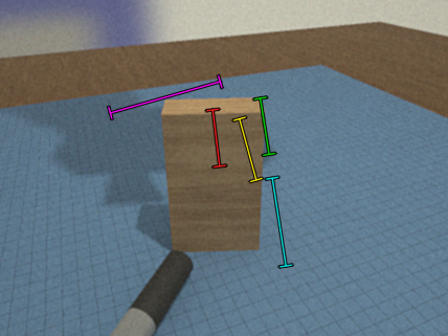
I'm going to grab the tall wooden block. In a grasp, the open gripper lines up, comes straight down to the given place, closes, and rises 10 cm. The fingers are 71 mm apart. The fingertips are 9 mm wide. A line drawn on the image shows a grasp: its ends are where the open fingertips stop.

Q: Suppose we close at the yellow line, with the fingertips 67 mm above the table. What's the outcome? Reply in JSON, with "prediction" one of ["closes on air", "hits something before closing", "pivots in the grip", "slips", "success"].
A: {"prediction": "success"}
